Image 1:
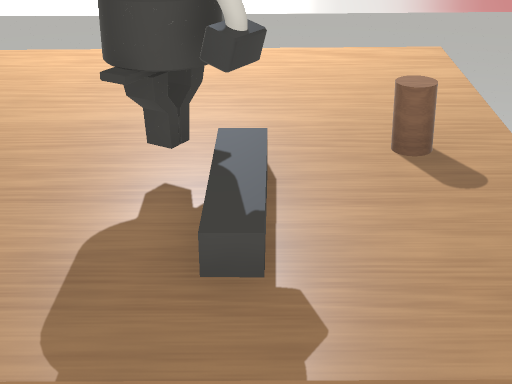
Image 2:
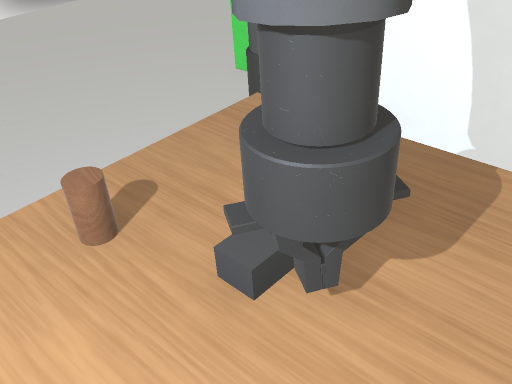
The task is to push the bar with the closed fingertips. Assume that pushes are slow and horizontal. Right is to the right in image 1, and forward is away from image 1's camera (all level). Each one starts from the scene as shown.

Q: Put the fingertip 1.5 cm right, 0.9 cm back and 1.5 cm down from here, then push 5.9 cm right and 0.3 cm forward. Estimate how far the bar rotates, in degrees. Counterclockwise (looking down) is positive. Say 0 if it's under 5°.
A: -29

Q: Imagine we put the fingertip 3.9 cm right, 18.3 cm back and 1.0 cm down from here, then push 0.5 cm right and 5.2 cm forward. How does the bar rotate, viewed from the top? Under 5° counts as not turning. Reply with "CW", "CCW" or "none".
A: none

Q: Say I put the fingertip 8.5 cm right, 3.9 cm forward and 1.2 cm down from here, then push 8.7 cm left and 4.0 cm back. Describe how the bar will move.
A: It slides, and turns counterclockwise by about 35° (seen from above).
